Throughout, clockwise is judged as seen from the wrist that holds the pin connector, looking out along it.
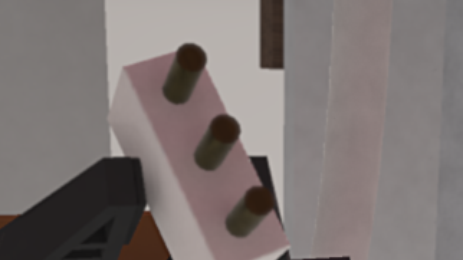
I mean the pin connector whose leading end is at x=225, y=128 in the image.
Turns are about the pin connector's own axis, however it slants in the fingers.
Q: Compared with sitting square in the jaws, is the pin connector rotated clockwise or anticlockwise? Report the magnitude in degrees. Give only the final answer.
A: 18° clockwise
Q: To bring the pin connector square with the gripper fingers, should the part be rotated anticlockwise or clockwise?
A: anticlockwise
